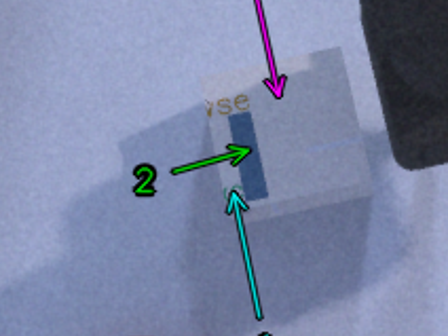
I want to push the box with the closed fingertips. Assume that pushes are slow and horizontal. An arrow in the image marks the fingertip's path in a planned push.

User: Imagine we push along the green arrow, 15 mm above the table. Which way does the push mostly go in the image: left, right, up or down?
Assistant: right

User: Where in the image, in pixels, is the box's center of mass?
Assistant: (288, 137)

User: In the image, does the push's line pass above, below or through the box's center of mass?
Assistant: Through it

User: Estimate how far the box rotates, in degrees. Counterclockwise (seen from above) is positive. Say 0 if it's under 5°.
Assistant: 0
